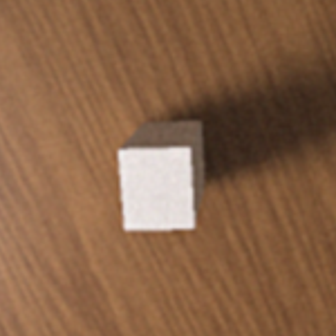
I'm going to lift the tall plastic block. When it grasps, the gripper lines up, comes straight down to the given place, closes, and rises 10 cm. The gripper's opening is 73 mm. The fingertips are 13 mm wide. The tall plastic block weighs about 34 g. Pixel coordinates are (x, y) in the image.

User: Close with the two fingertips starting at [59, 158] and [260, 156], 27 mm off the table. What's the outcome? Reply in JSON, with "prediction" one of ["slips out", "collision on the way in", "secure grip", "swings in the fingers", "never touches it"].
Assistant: {"prediction": "secure grip"}
